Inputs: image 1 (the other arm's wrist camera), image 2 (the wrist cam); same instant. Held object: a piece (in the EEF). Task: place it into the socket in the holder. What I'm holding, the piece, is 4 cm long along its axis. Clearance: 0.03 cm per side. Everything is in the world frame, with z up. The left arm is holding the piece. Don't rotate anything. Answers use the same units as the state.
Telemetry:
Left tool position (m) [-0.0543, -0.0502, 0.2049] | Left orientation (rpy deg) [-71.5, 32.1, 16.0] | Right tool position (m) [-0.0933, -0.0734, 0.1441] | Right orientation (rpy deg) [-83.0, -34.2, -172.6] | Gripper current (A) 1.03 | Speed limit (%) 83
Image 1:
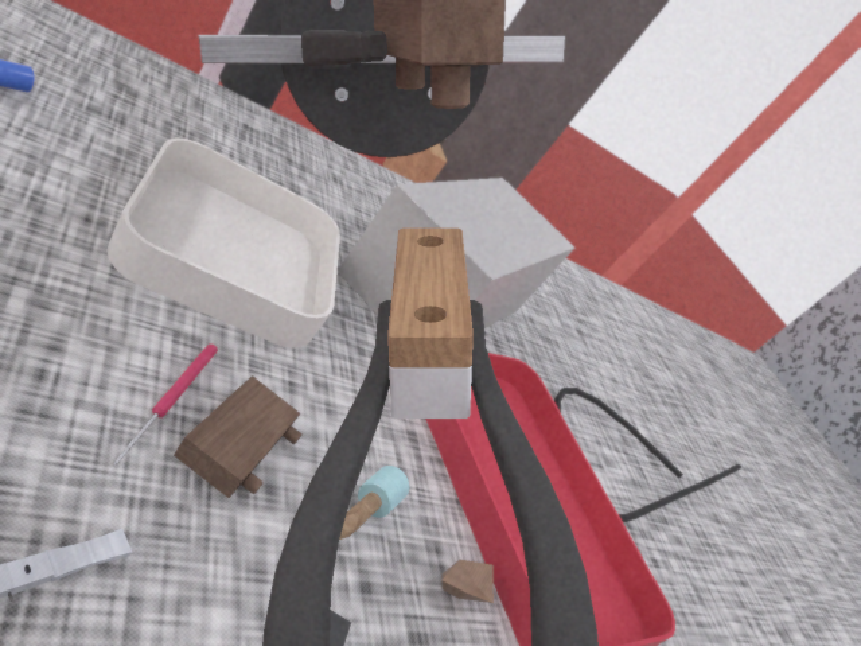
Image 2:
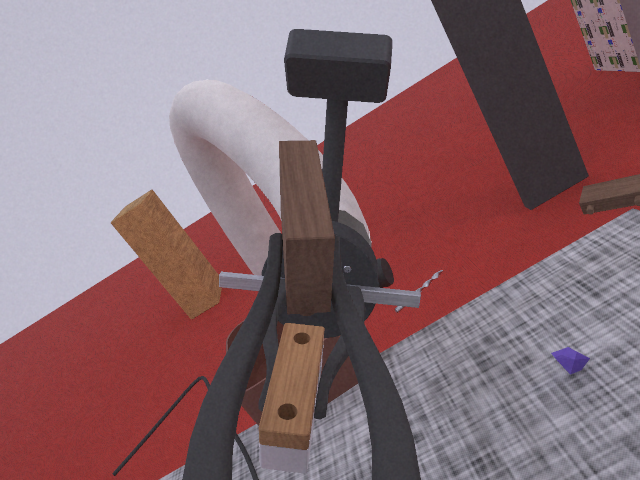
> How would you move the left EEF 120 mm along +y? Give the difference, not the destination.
[0.0000, 0.1200, 0.0000]
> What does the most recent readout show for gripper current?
1.03 A
